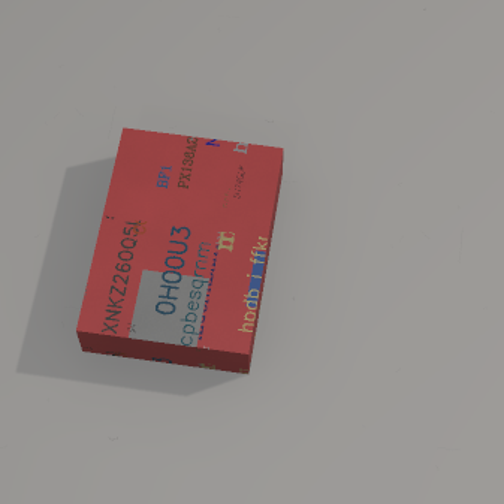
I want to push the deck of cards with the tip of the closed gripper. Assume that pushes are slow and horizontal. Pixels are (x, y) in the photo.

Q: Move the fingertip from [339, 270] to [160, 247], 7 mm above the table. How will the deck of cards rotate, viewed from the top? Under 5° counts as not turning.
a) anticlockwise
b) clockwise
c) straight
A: c
